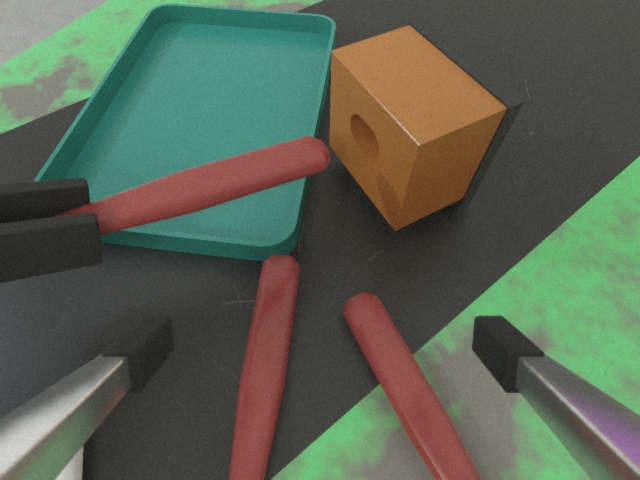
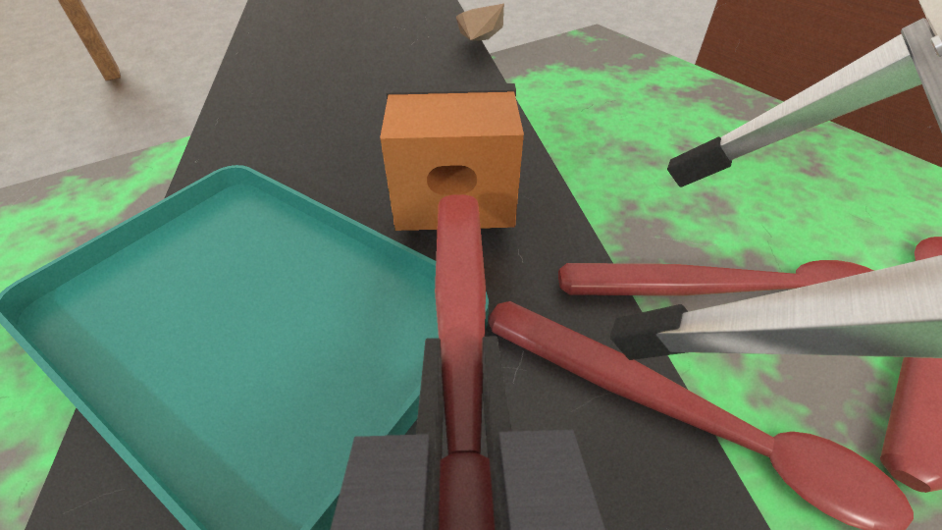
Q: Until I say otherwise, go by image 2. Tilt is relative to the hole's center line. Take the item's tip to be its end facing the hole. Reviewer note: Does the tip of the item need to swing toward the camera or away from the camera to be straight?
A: The tip needs to swing 7° toward the camera.

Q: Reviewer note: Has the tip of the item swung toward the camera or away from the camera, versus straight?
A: The tip has swung 7° away from the camera.

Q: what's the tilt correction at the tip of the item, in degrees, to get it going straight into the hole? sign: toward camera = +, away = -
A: +7°

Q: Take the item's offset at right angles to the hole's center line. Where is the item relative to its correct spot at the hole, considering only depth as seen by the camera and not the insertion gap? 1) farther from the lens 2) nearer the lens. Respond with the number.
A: 2

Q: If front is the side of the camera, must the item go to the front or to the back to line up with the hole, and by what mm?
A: To the back, 5 mm.

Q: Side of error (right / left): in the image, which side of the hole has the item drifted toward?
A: Right

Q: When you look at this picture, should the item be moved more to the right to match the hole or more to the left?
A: left

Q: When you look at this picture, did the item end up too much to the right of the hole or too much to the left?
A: right
